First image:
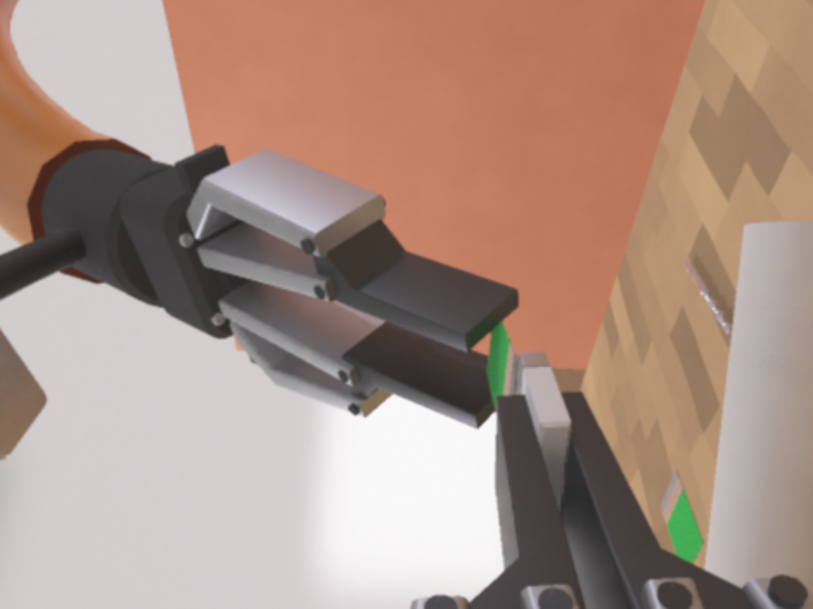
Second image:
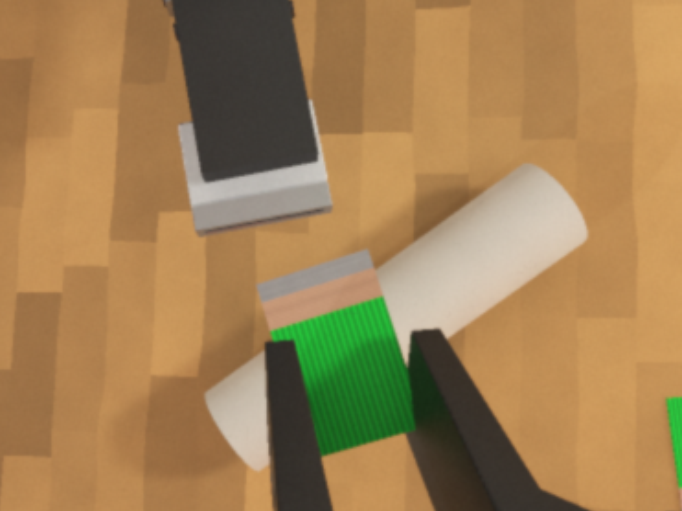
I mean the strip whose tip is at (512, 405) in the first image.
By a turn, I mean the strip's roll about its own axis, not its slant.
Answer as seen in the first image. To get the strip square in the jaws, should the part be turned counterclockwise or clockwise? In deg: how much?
12° counterclockwise
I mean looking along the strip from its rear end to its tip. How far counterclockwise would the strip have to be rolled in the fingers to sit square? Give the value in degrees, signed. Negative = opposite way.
-12
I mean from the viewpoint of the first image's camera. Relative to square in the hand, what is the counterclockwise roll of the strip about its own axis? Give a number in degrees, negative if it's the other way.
-12
